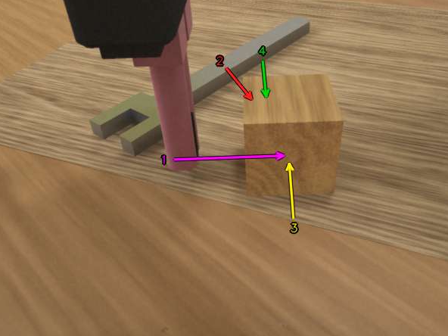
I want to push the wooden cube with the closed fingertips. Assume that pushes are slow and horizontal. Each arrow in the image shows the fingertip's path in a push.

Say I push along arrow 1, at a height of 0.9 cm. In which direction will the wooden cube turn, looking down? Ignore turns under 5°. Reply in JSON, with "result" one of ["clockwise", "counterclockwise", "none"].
{"result": "none"}

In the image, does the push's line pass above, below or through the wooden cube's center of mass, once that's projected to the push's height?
Through it

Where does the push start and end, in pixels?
From (174, 159) to (283, 155)
